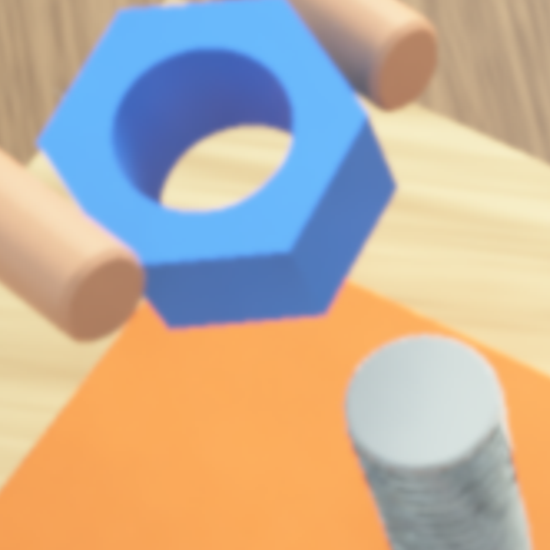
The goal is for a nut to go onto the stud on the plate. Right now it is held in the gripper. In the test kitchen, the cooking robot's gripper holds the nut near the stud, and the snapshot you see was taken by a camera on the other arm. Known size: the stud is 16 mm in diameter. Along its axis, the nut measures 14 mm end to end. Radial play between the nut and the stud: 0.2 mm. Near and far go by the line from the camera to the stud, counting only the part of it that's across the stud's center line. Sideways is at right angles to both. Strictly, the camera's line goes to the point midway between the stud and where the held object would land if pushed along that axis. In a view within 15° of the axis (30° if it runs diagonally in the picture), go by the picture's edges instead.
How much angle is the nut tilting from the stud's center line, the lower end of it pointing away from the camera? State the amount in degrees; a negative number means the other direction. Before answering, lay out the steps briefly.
If it were straight, the nut would be seen about 38° from end-on
It's seen about 32° from end-on
Its back end leans 38 - 32 = 6° towards the camera, so its lower end points away from the camera
=> 6
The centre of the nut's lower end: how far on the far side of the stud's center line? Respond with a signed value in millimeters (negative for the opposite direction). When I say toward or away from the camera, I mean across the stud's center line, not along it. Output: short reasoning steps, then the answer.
Lower end at (246, 202), stud at (421, 399)
Gap along the axis ≈ 10.5 mm
Pushed straight on, it lands at (269, 265)
Its miss has a component of 172.2 px away from the camera
Scale that way ≈ 8.55 px/mm
Offset = 172.2 / 8.55 = 20.1 mm
=> 20.1
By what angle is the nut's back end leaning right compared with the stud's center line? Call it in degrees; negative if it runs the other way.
-5
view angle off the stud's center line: 31°
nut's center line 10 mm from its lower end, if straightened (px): (221, 136)
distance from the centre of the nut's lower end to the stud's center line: 22.5 mm
